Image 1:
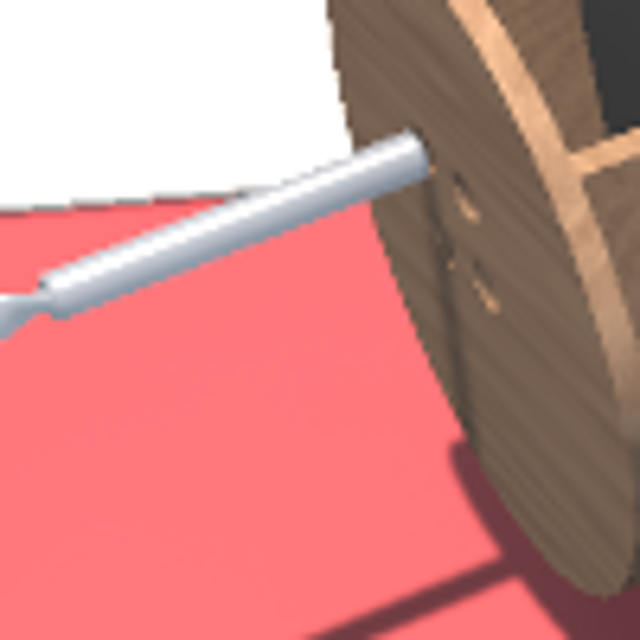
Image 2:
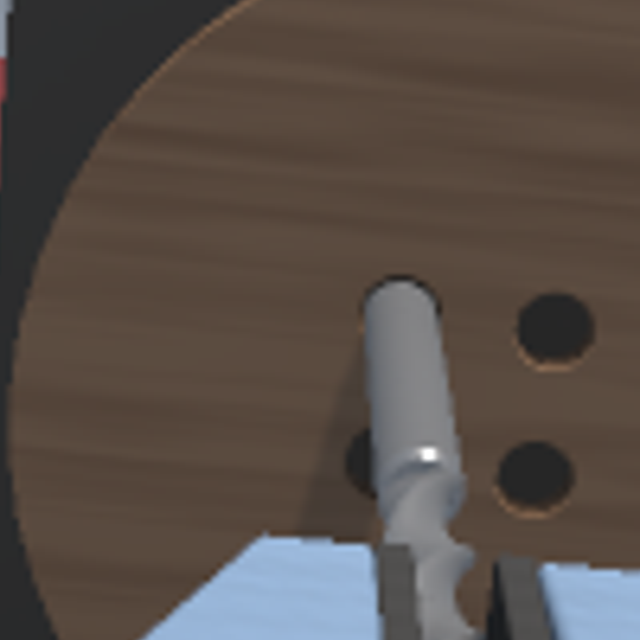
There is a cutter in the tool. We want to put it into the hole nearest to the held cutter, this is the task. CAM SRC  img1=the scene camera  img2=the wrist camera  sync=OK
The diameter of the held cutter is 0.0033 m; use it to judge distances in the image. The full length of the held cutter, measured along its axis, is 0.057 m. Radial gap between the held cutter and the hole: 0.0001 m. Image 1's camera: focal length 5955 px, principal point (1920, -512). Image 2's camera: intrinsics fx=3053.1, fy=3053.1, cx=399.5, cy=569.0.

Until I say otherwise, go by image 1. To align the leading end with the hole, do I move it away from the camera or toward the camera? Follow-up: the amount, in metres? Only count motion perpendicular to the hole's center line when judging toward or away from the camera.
0.000 m

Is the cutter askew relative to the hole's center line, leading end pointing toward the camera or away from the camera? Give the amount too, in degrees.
Toward, 0.1 degrees

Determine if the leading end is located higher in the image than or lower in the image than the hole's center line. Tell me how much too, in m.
0.000 m

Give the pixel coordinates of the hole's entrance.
(423, 152)

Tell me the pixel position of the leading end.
(421, 153)

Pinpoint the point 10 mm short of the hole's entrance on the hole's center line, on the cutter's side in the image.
(281, 207)

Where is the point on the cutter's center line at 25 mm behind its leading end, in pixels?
(59, 294)

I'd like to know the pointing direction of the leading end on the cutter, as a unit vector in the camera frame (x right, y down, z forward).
[0.82, -0.31, 0.48]

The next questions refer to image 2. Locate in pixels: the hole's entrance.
(400, 315)

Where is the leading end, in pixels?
(400, 316)

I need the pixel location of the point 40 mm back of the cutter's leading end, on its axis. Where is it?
(436, 625)

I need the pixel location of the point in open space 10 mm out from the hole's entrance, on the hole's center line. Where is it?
(407, 374)

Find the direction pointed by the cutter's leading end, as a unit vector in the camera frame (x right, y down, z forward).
[-0.03, -0.33, 0.94]

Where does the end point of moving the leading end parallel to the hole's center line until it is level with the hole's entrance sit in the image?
(399, 315)

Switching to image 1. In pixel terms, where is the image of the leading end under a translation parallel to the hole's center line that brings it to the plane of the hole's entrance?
(423, 152)
